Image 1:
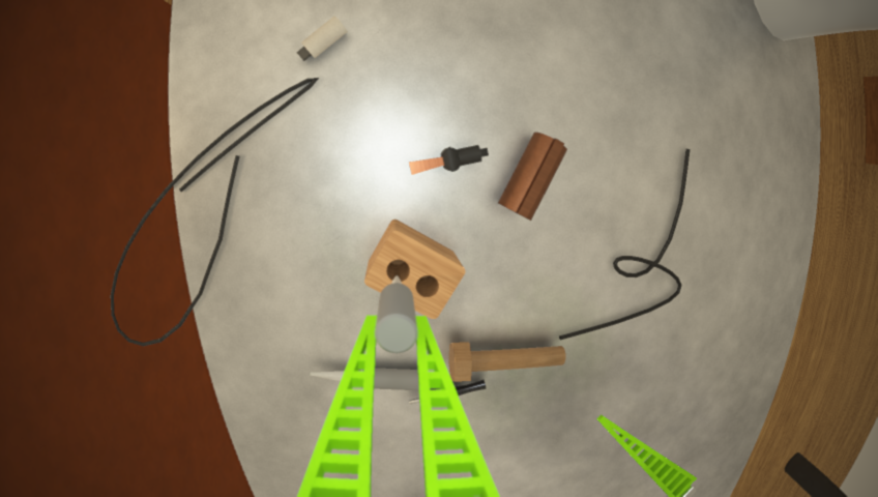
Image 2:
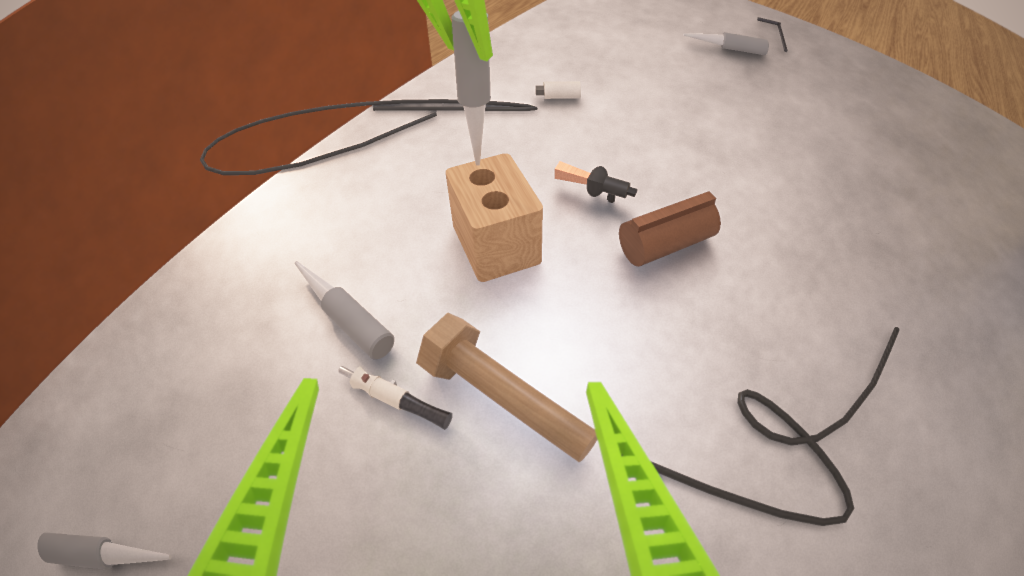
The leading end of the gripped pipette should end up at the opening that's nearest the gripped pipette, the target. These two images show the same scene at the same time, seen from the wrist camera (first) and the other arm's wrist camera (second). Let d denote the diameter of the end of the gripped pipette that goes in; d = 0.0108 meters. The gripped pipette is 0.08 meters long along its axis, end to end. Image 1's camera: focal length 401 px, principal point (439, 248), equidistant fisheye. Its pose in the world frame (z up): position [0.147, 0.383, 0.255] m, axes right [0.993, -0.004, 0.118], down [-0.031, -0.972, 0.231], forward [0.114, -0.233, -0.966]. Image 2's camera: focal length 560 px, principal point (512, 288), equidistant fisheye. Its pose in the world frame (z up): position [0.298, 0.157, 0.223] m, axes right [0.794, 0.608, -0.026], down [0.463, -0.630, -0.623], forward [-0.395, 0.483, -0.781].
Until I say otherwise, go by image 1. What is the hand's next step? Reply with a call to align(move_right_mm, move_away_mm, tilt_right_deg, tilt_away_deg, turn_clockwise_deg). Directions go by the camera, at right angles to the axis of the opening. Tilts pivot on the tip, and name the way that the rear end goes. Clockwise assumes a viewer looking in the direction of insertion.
align(1.1, -1.3, 1, 3, 0)
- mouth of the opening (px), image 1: (398, 270)
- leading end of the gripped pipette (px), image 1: (396, 277)
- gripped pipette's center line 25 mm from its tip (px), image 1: (396, 291)
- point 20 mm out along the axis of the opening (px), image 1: (399, 282)
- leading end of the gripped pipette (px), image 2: (477, 164)
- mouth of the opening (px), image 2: (482, 177)
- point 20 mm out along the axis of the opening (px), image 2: (479, 145)
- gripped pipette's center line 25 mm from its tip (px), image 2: (475, 121)
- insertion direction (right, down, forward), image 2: [0.03, 0.62, 0.78]
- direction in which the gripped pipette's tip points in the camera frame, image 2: [0.01, 0.66, 0.75]
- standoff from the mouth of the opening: 9 mm
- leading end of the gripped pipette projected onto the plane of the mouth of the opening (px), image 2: (479, 177)
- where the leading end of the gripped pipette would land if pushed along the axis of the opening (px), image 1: (396, 273)
